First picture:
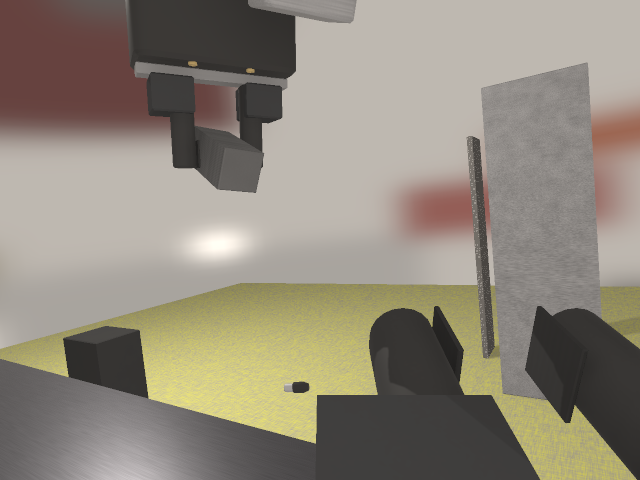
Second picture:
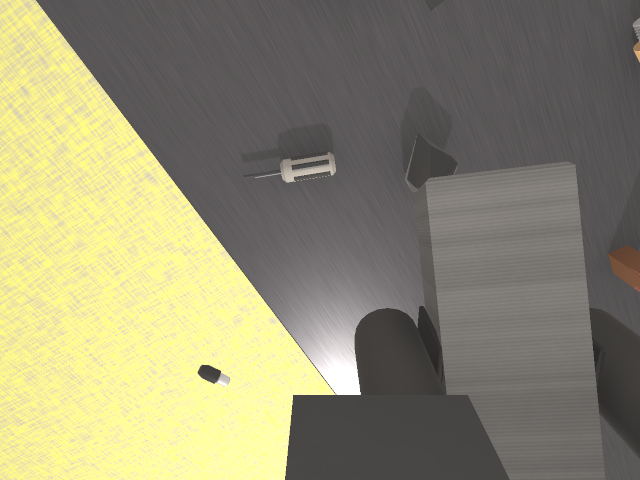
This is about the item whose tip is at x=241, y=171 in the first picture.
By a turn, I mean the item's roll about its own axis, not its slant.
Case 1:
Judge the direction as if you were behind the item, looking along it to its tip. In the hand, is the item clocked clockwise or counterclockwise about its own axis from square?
Counterclockwise

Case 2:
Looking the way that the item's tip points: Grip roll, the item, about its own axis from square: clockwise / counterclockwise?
Counterclockwise

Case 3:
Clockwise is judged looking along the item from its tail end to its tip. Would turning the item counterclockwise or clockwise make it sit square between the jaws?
Clockwise
